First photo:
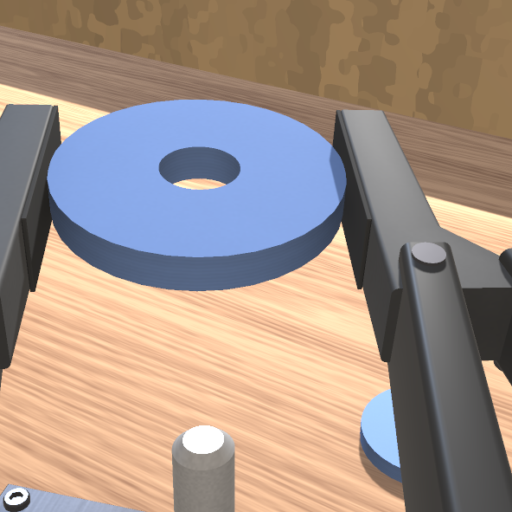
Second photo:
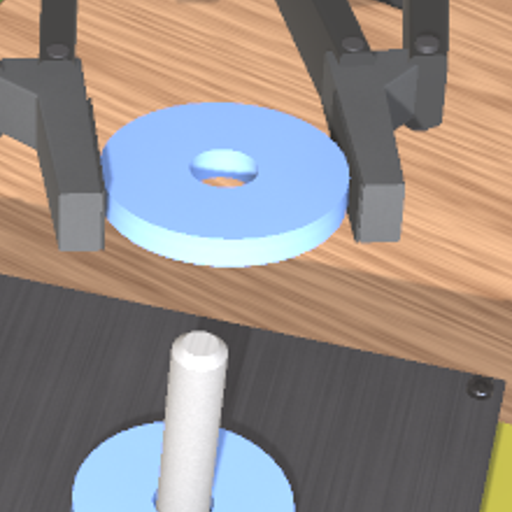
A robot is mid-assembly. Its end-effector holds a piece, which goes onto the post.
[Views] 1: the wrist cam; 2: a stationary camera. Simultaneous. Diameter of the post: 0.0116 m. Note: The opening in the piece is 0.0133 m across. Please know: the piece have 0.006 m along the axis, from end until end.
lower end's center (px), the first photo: [199, 200]
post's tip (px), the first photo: [203, 439]
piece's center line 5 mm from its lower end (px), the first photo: [199, 174]
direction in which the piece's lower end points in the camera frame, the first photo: [-0.07, 0.83, 0.55]
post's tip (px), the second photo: [200, 344]
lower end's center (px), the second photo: [222, 196]
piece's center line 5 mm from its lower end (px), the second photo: [223, 174]
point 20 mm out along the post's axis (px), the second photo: [208, 272]
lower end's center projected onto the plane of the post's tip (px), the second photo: [203, 365]
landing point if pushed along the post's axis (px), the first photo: [203, 416]
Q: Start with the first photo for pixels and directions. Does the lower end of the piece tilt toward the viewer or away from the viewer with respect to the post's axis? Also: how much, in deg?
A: 8° away
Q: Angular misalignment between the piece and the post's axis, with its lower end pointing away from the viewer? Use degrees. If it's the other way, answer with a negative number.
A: 8
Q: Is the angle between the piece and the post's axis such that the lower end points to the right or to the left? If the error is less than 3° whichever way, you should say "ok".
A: ok
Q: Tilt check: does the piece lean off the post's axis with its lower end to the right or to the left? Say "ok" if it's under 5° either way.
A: ok
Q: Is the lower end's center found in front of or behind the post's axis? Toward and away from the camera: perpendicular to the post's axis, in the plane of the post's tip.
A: behind
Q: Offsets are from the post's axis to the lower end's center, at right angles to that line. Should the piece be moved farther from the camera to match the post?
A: No
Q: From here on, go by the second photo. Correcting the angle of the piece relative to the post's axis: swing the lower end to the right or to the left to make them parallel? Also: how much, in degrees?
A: 3° left
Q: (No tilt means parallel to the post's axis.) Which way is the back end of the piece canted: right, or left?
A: It's canted left.
